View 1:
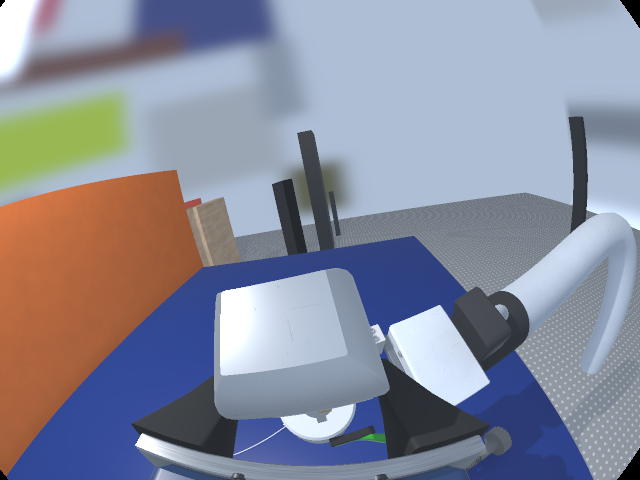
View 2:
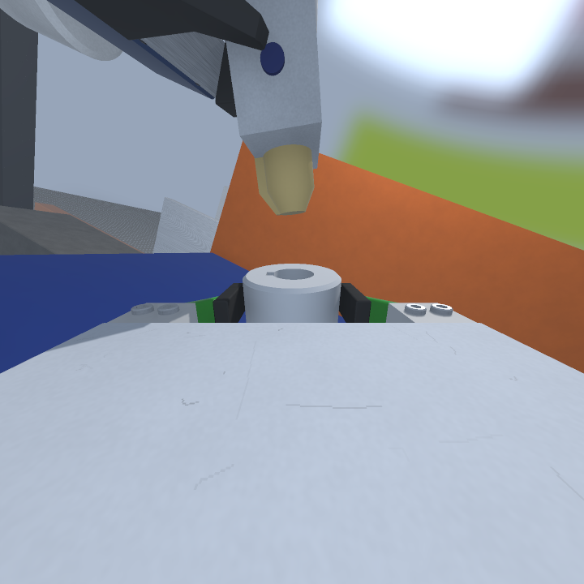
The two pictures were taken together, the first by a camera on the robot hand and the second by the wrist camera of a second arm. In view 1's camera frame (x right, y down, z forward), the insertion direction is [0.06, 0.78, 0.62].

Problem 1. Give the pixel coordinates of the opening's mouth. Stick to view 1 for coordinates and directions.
x=317, y=402
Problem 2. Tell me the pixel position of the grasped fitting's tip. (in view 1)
x=323, y=390
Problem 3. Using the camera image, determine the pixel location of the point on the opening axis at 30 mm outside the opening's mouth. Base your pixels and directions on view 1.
x=315, y=393
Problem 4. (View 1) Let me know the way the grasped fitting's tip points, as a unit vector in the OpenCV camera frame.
[0.13, 0.69, 0.71]
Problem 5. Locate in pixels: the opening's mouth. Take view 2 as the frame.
x=293, y=273
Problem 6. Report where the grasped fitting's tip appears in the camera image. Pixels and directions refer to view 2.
x=292, y=213
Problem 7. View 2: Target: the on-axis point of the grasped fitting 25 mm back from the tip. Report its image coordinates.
x=287, y=158
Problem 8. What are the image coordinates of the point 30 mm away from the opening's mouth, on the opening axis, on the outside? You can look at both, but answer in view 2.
x=293, y=220
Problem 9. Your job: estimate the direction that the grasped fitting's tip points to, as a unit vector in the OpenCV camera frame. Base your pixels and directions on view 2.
[0.11, 0.96, 0.24]
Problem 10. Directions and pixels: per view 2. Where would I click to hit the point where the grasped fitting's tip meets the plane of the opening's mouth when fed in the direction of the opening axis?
x=292, y=276
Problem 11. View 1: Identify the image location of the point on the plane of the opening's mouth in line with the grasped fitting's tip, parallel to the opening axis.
x=324, y=401
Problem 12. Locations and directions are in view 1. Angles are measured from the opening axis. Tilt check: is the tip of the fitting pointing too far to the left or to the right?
right
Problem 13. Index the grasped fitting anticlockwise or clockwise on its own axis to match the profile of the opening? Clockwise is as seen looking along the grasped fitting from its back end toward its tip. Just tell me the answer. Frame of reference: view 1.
anticlockwise
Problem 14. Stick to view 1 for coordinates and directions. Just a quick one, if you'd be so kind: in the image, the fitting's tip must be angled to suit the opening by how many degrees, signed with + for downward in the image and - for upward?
+7°
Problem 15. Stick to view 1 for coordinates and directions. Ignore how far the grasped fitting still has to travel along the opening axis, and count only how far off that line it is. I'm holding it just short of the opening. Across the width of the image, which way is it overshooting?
To the right.
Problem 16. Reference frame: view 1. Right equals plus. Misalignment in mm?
5 mm
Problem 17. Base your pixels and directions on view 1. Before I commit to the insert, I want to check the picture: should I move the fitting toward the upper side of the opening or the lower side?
Move it toward the lower side in the picture.
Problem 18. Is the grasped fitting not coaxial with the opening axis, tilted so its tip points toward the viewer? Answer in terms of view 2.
yes
